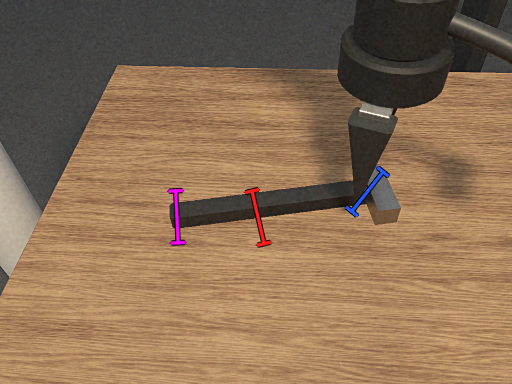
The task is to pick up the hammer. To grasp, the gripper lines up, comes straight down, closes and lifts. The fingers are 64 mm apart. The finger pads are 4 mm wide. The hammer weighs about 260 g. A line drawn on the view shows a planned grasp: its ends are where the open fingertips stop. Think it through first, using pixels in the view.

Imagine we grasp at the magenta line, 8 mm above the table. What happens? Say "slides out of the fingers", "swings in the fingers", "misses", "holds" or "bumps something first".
Open fingertips: (175, 190) and (178, 242)
Way in: clear.
The fingers overlap it by 8 mm from their tips.
Width at the pads: 18 mm
Once gripped, the pads press on it head-on.
Weight: about 260 g
Center of mass: (362, 192), 180 mm horizontally from the middle of where it's gripped
That's more twist than the pads can resist.
Answer: swings in the fingers
